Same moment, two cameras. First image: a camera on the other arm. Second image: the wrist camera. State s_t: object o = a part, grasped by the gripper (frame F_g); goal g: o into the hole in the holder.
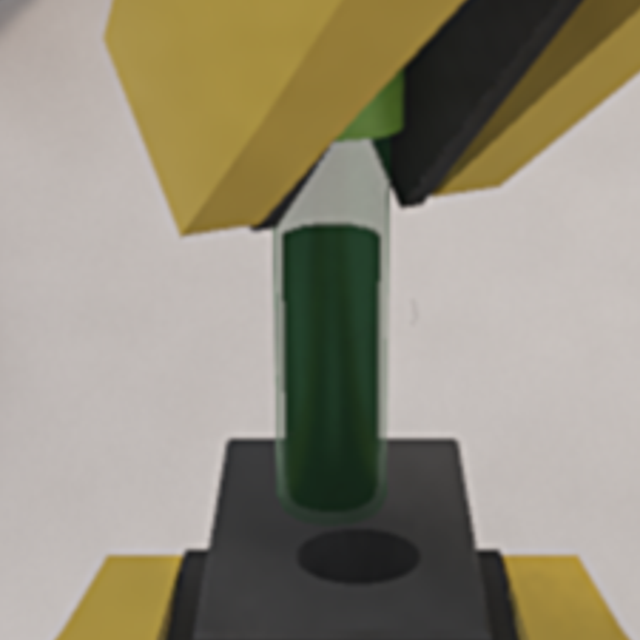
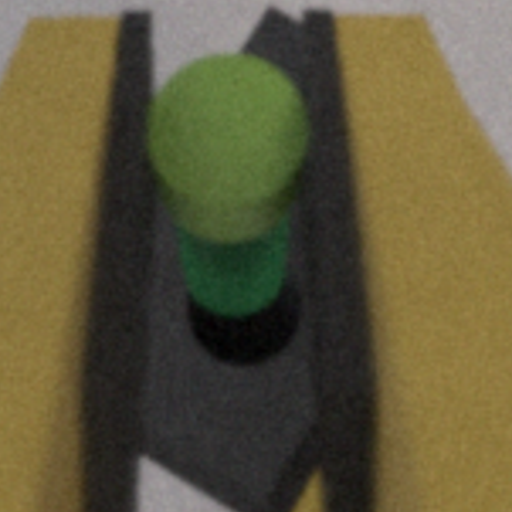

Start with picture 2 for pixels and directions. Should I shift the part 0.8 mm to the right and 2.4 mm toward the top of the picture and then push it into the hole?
No. That move goes the wrong way. Shift the part 0.8 mm to the right and 2.4 mm toward the bottom of the picture. Then push it straight in.
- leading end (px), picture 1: (332, 503)
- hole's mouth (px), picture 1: (358, 555)
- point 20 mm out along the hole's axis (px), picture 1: (359, 293)
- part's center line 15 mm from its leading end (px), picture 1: (331, 310)
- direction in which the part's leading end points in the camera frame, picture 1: [0.00, 0.92, 0.40]
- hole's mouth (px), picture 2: (244, 307)
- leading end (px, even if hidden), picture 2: (234, 265)
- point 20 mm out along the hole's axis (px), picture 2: (245, 241)
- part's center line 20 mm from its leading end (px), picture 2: (230, 198)
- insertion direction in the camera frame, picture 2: [-0.01, 0.44, 0.90]
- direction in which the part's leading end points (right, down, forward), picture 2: [0.00, 0.42, 0.91]
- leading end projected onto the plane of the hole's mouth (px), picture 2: (234, 275)
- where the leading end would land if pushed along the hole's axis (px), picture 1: (332, 545)
